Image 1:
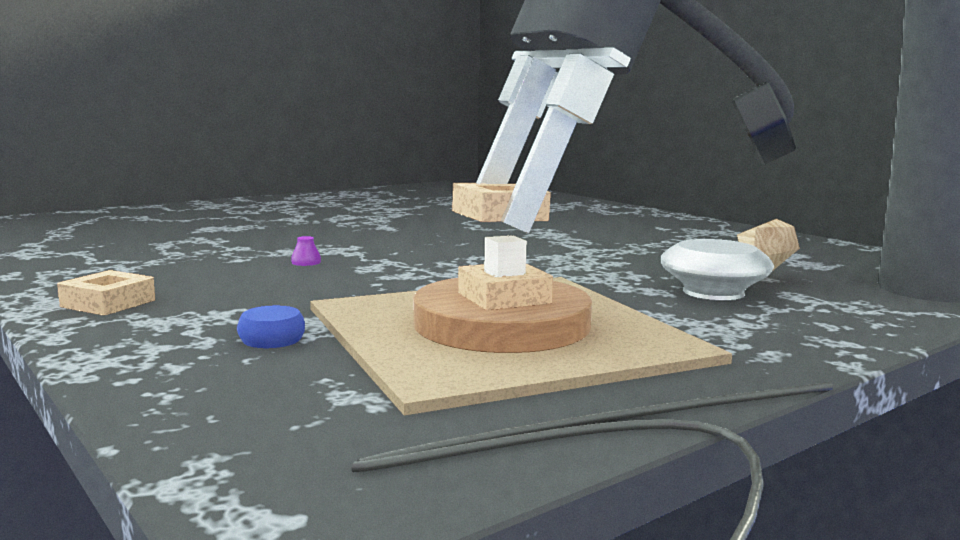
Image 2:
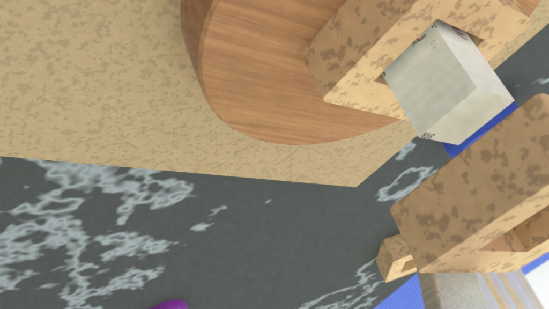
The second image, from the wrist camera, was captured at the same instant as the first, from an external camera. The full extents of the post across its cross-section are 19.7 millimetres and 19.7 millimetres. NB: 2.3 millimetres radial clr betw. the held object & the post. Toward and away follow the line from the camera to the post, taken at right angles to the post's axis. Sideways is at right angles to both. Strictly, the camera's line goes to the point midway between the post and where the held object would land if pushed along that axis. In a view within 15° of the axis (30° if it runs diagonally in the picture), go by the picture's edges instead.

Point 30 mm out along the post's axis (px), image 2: [530, 215]

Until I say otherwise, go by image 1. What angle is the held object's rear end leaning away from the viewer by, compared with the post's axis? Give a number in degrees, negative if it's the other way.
2

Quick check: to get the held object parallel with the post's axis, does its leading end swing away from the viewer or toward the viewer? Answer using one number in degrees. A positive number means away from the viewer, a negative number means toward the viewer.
2
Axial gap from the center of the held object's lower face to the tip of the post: 15.3 mm

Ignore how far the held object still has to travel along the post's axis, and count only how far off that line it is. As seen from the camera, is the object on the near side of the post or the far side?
near

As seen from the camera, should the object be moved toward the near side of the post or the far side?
far
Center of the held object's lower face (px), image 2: [506, 167]
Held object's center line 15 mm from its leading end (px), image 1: [500, 192]
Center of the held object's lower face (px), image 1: [499, 215]

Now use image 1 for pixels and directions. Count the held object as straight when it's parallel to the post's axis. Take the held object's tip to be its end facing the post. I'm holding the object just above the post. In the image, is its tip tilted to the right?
No

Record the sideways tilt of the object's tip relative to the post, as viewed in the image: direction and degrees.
Left, 2°

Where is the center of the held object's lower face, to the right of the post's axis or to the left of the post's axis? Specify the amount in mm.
Left, 4.1 mm

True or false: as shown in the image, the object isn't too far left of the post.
False
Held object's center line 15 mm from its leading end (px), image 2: [537, 217]
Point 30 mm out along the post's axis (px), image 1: [506, 192]
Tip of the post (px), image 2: [467, 118]
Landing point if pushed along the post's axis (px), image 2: [476, 120]
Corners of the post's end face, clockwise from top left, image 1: [485, 237], [512, 235], [526, 240], [498, 242]
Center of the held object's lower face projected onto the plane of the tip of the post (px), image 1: [499, 239]
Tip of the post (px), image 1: [505, 239]

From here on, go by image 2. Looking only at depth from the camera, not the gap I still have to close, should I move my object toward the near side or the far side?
Toward the near side.

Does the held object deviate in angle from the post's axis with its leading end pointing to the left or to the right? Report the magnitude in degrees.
Right, 1°

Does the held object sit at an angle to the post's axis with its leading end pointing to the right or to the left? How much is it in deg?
Right, 1°
